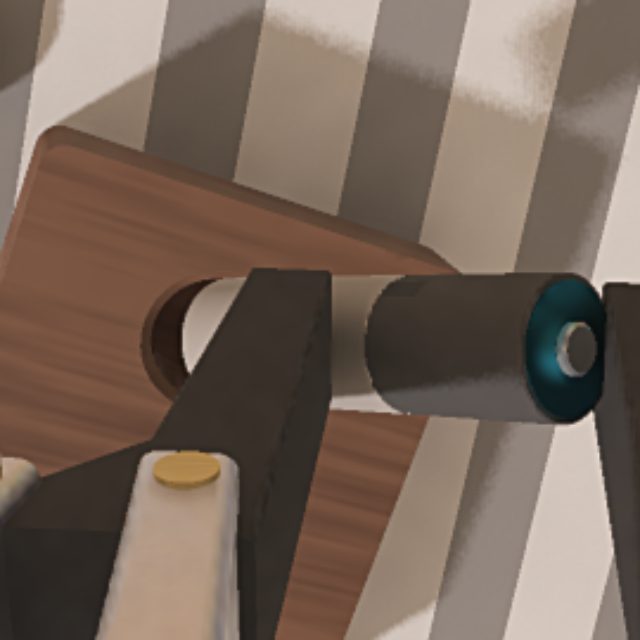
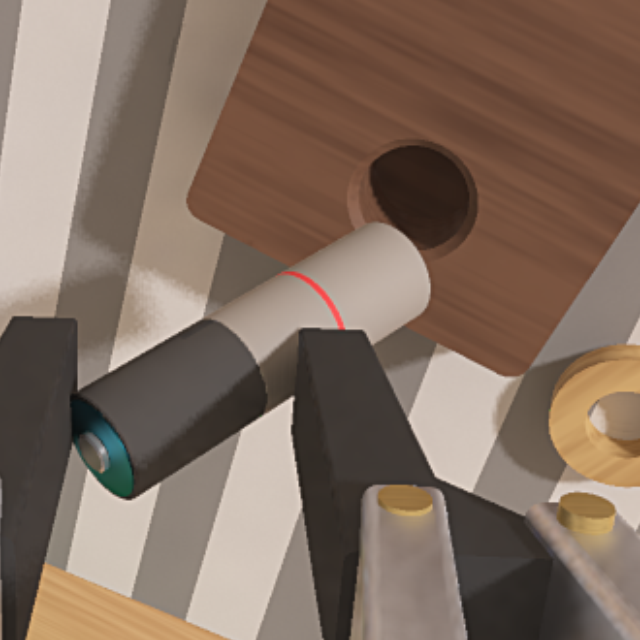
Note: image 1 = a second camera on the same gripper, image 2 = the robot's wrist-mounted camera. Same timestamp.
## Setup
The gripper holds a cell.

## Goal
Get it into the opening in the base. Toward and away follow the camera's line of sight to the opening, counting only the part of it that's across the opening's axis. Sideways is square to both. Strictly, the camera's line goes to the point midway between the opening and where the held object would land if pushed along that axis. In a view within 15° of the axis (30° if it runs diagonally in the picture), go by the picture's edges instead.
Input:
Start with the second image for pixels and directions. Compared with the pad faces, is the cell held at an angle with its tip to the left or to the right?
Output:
right
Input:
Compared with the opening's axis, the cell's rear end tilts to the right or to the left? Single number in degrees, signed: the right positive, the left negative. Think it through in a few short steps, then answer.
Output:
Tip at (391, 269)
50 mm back along its center line: (98, 449)
If it were straight, that would be at (301, 460)
The difference has a component of 198.0 px to the left
At about 9.16 px/mm, that's 198.0 / 9.16 = 21.6 mm
Its rear end leans asin(21.6 / 50) = 26° that way, so its tip points to the right
Final answer: -26
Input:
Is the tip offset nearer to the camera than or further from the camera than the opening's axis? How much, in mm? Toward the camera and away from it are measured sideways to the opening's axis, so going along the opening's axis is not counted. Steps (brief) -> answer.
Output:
The second image: tip at (391, 269), opening at (411, 202)
The first image: tip at (230, 339), opening at (216, 342)
Let g be the gap along the axis, d the offset away from the second image's camera, and s the offset to the right in the second image
s ≈ 1.6 mm
In the second image it looks 9.2 mm out along the axis: 0.37 g + 0.93 d - 0.01 s = 9.2
In the first image it looks 0.3 mm out along the axis: 0.31 g - 0.72 d - 0.62 s = 0.3
Solving: g = 14.1 mm, d = 4.3 mm
Final answer: further, 4.3 mm
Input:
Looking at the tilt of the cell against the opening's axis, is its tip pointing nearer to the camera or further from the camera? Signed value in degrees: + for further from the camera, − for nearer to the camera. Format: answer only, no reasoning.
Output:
-22
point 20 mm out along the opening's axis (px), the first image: (240, 391)
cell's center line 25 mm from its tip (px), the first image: (381, 343)
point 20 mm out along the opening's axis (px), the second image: (385, 254)
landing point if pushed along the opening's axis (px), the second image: (409, 232)
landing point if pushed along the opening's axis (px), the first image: (213, 308)
